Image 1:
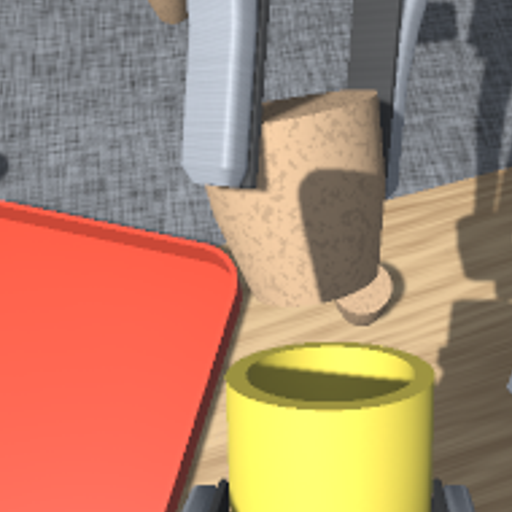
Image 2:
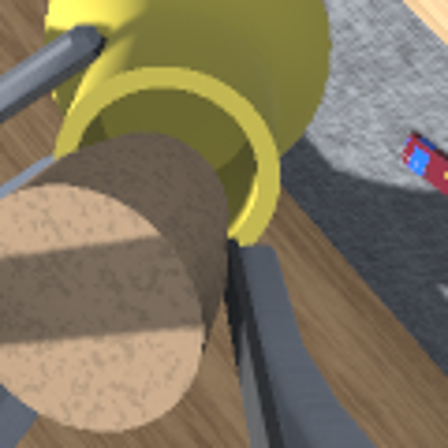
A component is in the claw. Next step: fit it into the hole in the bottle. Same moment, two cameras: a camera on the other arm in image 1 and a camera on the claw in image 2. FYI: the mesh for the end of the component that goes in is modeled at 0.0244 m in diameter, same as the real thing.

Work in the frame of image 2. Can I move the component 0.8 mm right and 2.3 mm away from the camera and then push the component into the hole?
No. Swing the component's rear end 13° right, pivoting on its leading end. Then make that move, and guide it straight in.

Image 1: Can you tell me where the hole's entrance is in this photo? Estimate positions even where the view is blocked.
(330, 371)

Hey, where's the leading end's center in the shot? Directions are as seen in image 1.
(315, 280)

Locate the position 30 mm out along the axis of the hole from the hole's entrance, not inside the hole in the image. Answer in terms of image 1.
(330, 167)

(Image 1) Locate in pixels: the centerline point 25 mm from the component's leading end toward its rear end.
(282, 109)

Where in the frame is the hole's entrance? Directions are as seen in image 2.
(165, 174)

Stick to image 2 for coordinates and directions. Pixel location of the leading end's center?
(153, 204)

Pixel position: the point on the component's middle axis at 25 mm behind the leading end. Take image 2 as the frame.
(75, 309)

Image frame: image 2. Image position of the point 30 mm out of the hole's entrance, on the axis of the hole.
(145, 298)

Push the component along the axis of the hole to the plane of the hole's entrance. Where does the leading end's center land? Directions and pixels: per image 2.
(161, 158)

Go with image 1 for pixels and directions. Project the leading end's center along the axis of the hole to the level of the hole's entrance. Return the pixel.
(316, 368)

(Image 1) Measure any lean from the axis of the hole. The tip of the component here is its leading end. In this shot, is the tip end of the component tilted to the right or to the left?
It's tilted to the right.

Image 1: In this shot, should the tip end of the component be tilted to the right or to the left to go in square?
It should be tilted to the left.
